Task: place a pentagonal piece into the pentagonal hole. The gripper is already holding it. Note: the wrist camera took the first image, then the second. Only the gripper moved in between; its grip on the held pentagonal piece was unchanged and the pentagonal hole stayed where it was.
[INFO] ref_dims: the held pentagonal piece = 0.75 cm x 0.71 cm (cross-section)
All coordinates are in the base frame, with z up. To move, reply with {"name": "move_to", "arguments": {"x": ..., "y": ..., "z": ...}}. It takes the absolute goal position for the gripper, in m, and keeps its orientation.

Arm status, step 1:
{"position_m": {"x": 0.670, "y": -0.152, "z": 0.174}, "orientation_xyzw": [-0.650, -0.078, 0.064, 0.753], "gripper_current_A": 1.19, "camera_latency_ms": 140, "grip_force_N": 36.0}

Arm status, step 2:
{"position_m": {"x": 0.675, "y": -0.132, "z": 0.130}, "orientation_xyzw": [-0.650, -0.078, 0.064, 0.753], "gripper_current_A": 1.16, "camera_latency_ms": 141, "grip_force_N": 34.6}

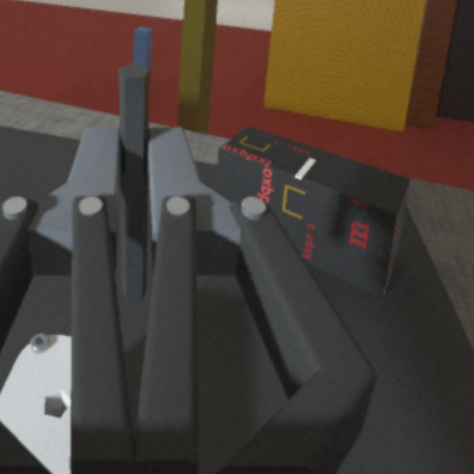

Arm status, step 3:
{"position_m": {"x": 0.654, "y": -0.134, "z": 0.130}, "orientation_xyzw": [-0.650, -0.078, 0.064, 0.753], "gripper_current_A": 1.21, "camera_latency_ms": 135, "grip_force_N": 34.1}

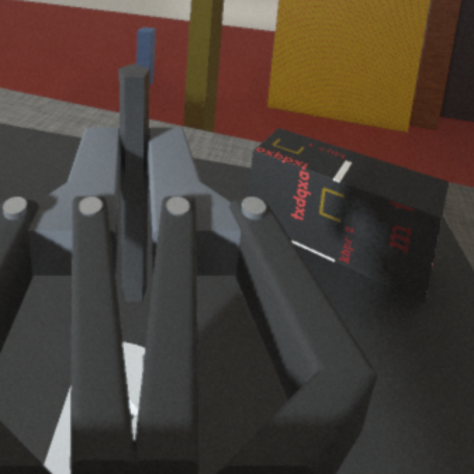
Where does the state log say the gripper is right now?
{"x": 0.654, "y": -0.134, "z": 0.130}
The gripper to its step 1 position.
{"name": "move_to", "arguments": {"x": 0.670, "y": -0.152, "z": 0.174}}
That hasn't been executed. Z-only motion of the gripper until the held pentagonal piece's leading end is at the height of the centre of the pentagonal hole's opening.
{"name": "move_to", "arguments": {"x": 0.654, "y": -0.134, "z": 0.091}}
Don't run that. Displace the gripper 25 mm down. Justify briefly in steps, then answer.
Now at {"x": 0.654, "y": -0.134, "z": 0.130}
Move by {"x": 0.000, "y": 0.000, "z": -0.025}
x: 0.654 + 0.000 = 0.654
y: -0.134 + 0.000 = -0.134
z: 0.130 - 0.025 = 0.105
Answer: {"name": "move_to", "arguments": {"x": 0.654, "y": -0.134, "z": 0.105}}
